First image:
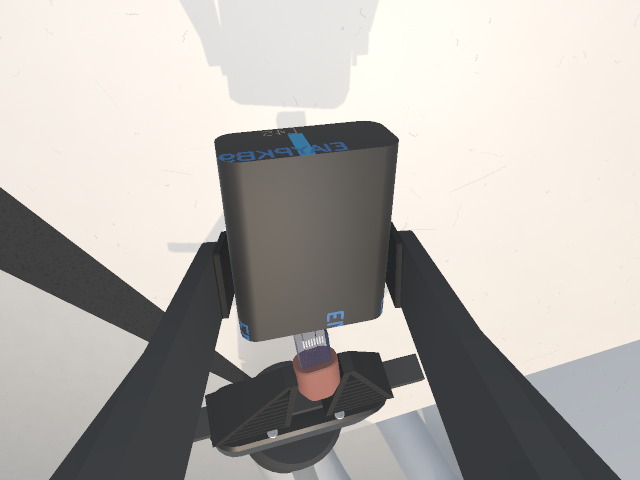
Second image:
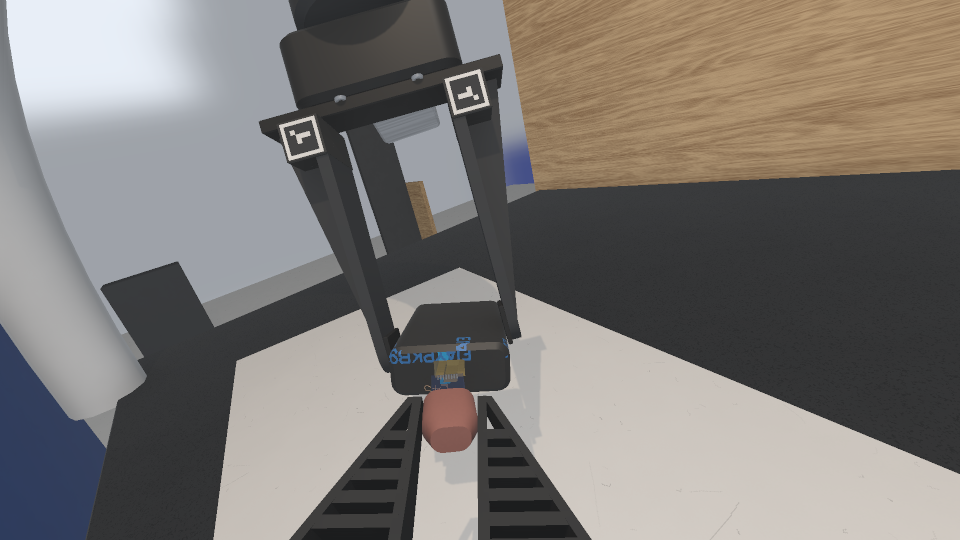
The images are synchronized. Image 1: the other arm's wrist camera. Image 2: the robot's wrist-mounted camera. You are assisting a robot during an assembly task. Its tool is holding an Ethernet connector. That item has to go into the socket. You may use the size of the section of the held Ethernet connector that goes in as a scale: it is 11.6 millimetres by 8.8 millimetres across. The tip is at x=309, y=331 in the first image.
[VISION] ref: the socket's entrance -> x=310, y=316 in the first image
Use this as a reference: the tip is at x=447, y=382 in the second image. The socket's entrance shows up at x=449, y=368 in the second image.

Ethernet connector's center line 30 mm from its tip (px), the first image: x=319, y=384
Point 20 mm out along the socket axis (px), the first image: x=311, y=356
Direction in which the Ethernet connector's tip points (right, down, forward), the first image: [-0.12, -0.82, -0.56]
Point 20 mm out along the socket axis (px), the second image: x=444, y=394
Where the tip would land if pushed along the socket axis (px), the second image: x=449, y=372
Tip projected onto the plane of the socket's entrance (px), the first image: x=309, y=313

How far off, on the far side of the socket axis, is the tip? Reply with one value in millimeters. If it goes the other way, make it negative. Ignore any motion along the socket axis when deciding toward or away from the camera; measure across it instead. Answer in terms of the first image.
1

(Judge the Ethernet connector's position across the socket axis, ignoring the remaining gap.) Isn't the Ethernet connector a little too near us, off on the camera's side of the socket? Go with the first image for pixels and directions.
No

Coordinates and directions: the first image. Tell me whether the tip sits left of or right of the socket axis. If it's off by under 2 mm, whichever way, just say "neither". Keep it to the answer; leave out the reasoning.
neither

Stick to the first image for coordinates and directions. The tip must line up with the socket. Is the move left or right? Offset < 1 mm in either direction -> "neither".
neither

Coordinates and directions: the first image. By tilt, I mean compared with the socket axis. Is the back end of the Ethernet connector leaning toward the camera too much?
No

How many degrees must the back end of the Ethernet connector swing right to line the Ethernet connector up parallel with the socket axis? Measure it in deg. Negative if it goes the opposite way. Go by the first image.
-6

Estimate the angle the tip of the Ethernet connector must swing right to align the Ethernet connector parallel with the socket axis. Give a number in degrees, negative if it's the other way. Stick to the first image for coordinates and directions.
6

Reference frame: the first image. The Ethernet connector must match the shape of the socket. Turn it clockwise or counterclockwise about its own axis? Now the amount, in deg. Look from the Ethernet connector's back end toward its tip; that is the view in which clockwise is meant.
Counterclockwise, 1 degree
